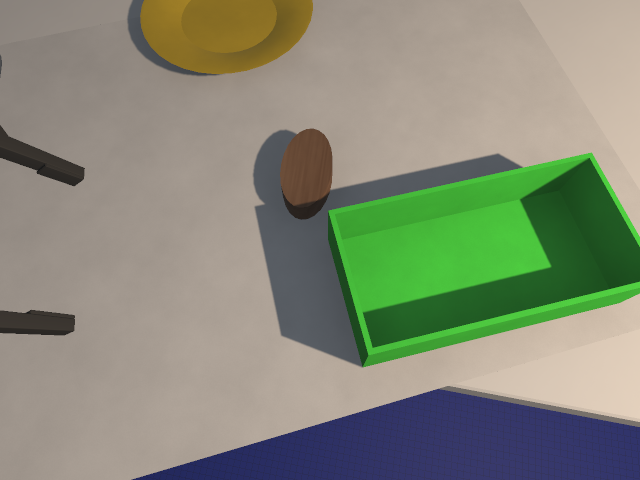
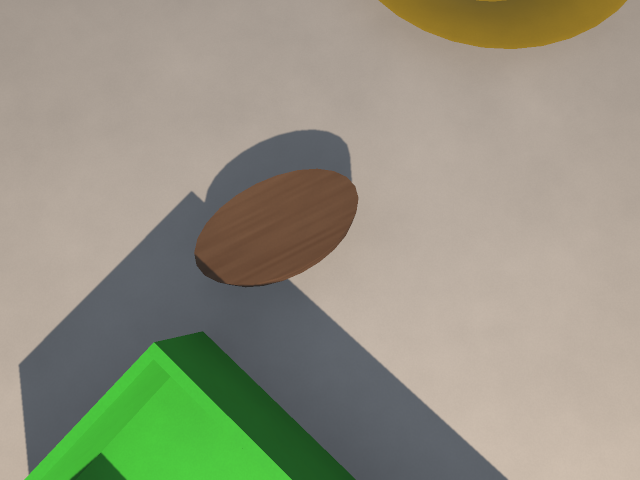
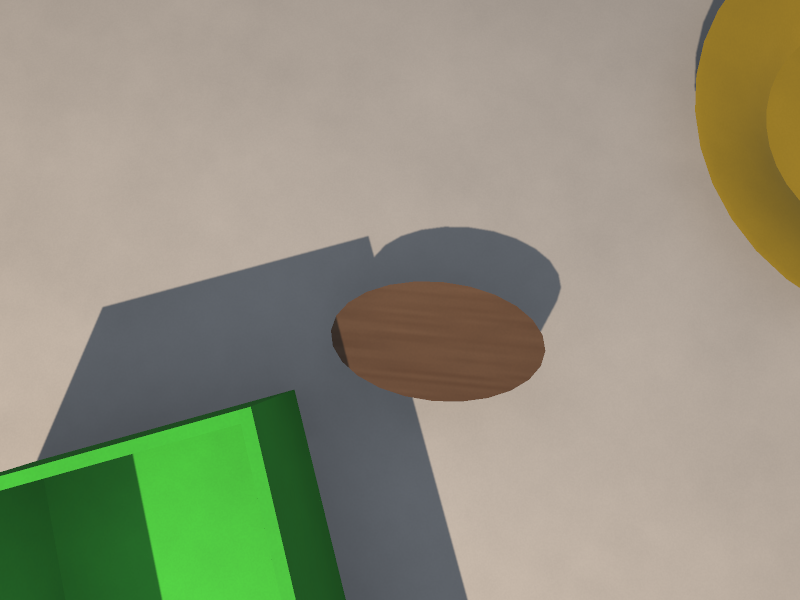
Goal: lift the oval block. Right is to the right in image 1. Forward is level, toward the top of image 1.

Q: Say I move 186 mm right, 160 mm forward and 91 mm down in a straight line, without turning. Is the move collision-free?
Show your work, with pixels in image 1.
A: Path of the gripper's tip: (75, 246) to (374, 117)
Height above the table: 122 mm to 31 mm
Nothing is in the way.
Answer: Yes
